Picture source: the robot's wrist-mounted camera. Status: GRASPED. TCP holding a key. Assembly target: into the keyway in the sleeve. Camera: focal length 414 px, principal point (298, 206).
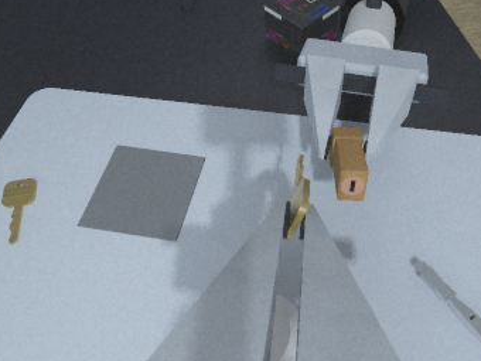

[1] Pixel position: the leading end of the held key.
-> (301, 156)

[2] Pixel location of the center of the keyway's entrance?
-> (352, 186)

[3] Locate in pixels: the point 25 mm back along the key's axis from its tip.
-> (298, 184)

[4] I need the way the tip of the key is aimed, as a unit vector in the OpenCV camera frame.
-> [0.05, -0.62, 0.79]

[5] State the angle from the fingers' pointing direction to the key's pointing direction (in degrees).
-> 0

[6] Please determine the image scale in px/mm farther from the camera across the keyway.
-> 1.5

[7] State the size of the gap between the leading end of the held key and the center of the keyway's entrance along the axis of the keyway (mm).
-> 0.5

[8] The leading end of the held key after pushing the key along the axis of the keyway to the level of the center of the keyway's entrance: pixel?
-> (300, 155)

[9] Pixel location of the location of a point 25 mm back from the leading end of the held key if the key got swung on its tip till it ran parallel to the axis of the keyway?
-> (301, 184)

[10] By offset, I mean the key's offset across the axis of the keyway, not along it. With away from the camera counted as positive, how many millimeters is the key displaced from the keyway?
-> -23.4 mm

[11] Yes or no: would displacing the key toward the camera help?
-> No

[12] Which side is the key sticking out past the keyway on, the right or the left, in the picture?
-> left

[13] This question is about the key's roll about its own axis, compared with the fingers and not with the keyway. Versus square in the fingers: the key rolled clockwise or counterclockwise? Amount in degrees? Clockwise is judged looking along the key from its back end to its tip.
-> Hard to tell from this view: probably between 48° clockwise and 15° clockwise. A closer look or another angle would help.

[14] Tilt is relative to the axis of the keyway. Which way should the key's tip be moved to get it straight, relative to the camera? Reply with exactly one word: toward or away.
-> toward

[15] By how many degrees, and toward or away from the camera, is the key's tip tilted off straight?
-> 2 degrees, away from the camera.

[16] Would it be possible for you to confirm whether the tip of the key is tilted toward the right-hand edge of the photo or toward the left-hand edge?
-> It is tilted toward the right-hand edge.

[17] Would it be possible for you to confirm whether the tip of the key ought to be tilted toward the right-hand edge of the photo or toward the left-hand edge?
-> It ought to be tilted toward the left-hand edge.

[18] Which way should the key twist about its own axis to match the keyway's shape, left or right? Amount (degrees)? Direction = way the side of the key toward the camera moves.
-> Unclear from this view: somewhere between 25° left and 8° right. I'd look again from closer, or from another side.
